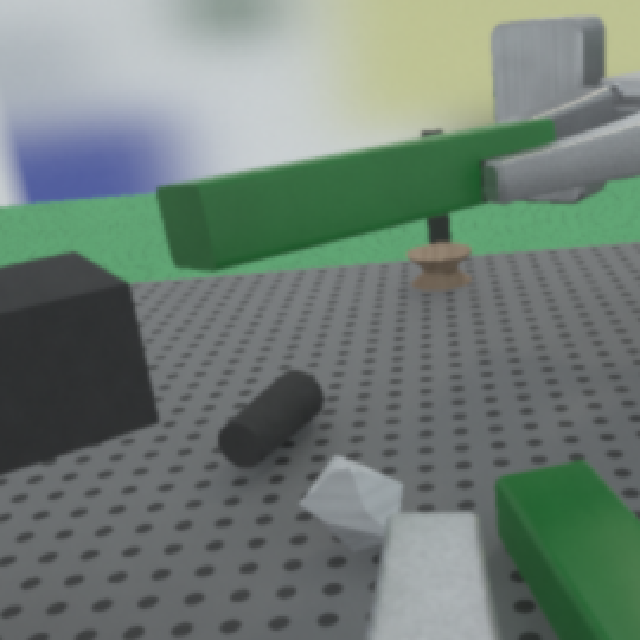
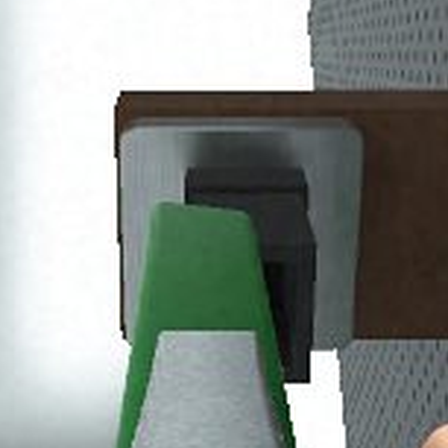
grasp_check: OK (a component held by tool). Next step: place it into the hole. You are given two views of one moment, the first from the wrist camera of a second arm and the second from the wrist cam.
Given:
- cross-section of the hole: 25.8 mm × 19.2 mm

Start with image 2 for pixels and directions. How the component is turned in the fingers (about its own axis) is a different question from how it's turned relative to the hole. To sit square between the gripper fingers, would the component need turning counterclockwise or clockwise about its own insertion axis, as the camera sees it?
Counterclockwise
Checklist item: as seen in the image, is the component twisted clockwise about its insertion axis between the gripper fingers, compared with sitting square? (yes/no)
Yes
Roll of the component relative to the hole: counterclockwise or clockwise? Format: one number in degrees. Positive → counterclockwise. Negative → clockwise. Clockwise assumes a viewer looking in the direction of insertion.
-7
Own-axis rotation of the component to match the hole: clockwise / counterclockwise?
counterclockwise
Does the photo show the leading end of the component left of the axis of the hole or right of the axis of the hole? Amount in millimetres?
left, 11.1 mm
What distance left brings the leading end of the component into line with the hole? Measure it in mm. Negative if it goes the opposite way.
-11.1
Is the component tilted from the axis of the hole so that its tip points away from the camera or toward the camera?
away
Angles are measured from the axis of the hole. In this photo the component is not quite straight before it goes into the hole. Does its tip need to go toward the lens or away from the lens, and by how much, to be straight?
Toward the lens, 2°
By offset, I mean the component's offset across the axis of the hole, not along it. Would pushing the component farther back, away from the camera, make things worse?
No
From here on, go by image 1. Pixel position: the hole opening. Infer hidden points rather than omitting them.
(116, 332)
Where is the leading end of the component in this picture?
(184, 227)
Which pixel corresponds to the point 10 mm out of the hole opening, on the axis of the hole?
(166, 319)
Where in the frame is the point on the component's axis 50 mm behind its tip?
(371, 187)
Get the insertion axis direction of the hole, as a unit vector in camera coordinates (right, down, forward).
[-0.81, 0.28, -0.52]
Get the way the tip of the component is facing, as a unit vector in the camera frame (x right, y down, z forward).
[-0.79, 0.28, -0.55]
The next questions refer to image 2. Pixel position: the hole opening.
(252, 316)
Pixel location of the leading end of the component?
(195, 271)
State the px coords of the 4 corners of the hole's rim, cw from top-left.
(209, 262), (298, 262), (294, 368), (209, 368)
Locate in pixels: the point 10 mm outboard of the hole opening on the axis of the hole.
(255, 337)
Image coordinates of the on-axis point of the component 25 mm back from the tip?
(195, 324)
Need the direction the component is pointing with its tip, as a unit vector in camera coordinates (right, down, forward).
[-0.01, -0.31, 0.95]
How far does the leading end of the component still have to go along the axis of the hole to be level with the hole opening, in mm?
24.4 mm
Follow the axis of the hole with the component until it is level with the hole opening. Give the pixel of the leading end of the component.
(195, 227)
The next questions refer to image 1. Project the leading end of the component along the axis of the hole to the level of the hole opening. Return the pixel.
(72, 252)
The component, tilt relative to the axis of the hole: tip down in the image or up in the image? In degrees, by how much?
0°
